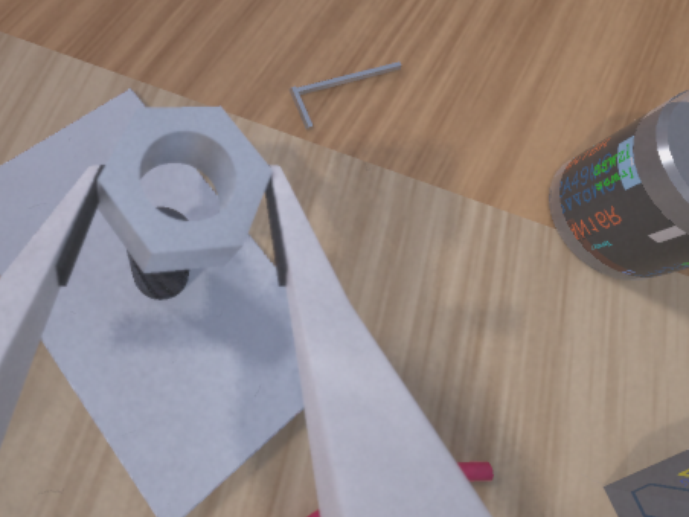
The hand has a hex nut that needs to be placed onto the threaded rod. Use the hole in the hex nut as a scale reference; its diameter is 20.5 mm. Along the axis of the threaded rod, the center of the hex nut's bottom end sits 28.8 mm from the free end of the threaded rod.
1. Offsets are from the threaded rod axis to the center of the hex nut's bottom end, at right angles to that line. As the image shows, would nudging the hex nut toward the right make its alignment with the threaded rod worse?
Yes
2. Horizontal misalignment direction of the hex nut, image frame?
right
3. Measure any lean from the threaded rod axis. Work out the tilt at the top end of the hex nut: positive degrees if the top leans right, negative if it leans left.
+7°
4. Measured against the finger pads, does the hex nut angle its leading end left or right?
Left
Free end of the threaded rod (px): (160, 238)
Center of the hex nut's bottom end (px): (177, 202)
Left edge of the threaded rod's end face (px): (128, 237)
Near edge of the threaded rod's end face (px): (159, 270)
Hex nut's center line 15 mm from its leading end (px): (187, 178)
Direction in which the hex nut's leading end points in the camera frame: [-0.21, 0.39, 0.90]
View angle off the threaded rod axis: 16 degrees
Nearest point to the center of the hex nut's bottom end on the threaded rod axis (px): (160, 204)
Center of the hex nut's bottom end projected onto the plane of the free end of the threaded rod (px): (174, 236)
